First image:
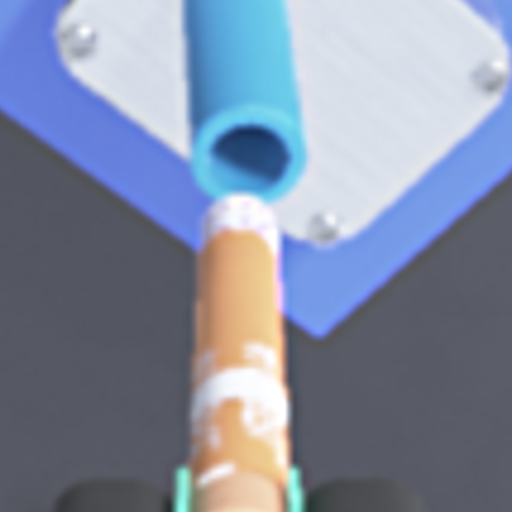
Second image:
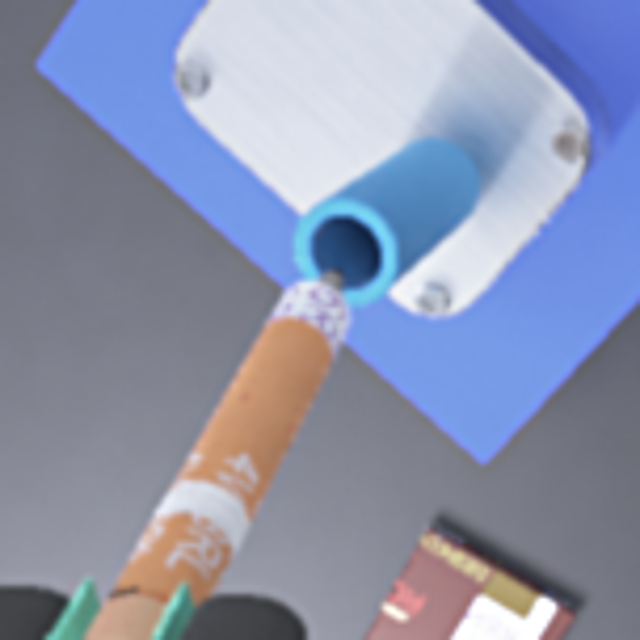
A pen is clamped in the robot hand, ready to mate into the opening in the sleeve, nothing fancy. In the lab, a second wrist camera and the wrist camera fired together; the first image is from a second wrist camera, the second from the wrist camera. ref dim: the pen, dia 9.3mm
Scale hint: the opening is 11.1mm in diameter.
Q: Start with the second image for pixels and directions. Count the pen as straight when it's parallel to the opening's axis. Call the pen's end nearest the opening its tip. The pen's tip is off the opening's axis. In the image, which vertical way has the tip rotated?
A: Up
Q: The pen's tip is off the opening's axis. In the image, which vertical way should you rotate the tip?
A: Down
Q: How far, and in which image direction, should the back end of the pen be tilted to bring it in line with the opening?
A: 2° to the left
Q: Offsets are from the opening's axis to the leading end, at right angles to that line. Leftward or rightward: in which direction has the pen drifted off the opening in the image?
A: Rightward
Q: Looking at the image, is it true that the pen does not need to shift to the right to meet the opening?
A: Yes
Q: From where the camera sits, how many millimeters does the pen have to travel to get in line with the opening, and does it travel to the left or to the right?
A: 1.8 mm, to the left
